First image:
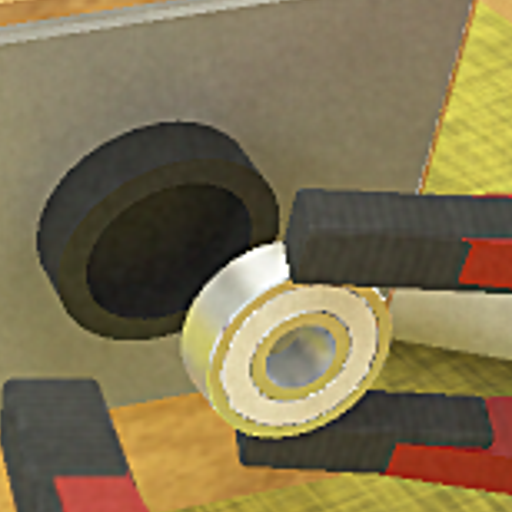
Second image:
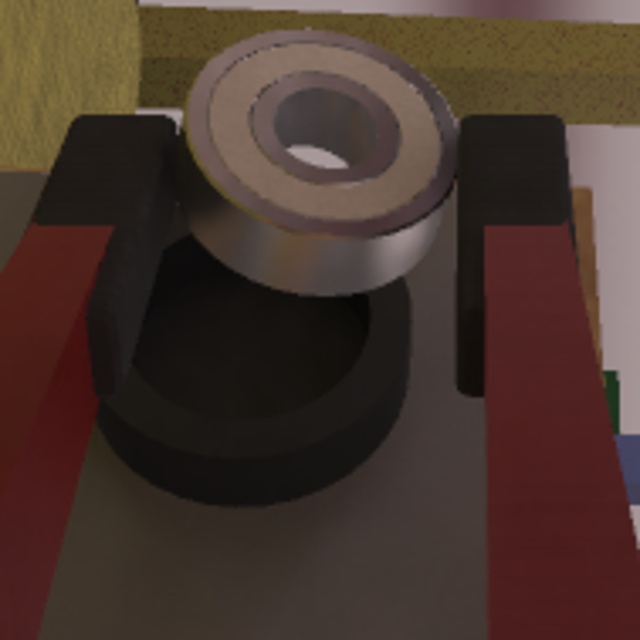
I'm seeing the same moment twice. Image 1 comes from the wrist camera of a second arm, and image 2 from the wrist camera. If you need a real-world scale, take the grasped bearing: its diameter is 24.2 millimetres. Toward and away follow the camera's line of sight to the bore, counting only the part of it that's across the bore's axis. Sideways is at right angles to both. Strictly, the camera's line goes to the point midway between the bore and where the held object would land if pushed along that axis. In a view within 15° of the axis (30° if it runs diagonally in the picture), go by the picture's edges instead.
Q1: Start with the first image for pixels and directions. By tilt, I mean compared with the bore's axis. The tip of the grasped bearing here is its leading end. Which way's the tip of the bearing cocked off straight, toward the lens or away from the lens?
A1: Away
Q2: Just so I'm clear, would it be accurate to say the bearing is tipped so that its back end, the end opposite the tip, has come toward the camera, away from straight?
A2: Yes
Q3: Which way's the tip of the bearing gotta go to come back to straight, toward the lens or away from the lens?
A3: Toward
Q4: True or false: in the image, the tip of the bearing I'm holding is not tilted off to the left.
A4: False
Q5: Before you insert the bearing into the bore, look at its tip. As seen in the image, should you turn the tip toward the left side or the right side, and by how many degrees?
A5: The right side, 6 degrees
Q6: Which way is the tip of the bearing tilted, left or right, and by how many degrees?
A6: Left, 6 degrees
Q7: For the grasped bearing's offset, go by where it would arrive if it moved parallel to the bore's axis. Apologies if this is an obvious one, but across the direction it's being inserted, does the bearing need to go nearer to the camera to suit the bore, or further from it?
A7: further
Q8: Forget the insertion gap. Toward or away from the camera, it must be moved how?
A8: Away from the camera
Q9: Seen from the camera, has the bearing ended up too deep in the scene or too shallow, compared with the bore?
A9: Too shallow
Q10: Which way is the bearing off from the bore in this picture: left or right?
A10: right
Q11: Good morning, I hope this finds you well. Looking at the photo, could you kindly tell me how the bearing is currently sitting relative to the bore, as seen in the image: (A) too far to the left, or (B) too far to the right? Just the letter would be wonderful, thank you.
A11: B
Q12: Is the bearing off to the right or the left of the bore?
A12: It's off to the right.
